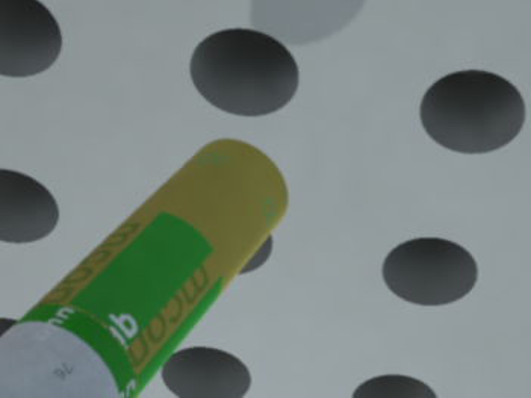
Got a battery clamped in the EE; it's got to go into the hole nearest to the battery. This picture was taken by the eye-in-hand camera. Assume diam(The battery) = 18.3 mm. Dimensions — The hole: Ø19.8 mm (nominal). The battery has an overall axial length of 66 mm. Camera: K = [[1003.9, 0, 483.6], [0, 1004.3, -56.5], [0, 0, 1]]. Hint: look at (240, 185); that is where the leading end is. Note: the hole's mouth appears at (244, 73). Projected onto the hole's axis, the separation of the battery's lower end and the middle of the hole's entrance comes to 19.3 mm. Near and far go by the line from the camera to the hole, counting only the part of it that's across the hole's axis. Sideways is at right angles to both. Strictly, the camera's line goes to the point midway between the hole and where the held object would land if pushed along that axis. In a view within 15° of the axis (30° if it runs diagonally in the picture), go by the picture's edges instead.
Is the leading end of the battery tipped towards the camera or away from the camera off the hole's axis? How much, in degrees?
away, 2 degrees
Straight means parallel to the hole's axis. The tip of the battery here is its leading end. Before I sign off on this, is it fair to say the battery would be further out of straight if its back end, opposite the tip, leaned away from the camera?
No
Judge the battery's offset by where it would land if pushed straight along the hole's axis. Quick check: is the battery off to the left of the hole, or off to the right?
It's off to the right.
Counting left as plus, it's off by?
-5 mm
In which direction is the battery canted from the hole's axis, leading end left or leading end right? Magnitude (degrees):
right, 19 degrees
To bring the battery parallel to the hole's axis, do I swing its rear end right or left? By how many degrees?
right, 19 degrees
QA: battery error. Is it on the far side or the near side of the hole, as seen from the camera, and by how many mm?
Far side, 8 mm
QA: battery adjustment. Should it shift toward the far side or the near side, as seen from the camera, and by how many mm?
Near side, 8 mm
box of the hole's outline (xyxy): [189, 28, 299, 116]
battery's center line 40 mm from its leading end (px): (89, 347)
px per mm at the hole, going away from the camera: 4.4
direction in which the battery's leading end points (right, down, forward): [0.29, -0.33, 0.90]
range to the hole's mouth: 19.0 cm
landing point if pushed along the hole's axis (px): (262, 113)
